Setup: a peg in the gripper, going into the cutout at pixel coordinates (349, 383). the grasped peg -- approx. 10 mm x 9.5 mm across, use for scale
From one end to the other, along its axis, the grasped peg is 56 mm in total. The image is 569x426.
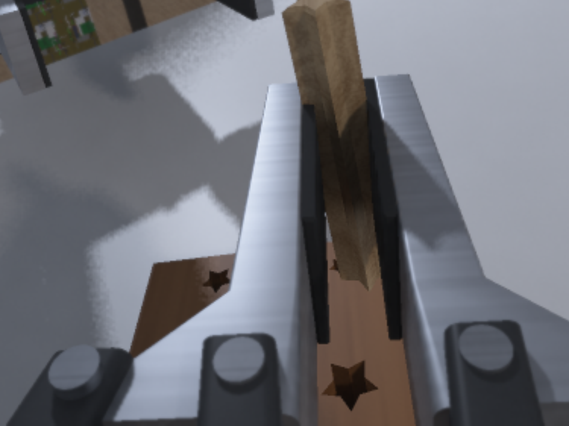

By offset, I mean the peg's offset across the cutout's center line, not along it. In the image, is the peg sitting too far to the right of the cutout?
Yes

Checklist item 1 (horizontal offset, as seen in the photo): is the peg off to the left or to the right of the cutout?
Right

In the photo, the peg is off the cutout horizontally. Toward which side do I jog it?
The left side

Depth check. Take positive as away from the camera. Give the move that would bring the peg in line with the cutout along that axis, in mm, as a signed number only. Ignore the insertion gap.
-7.5

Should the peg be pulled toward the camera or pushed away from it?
pulled
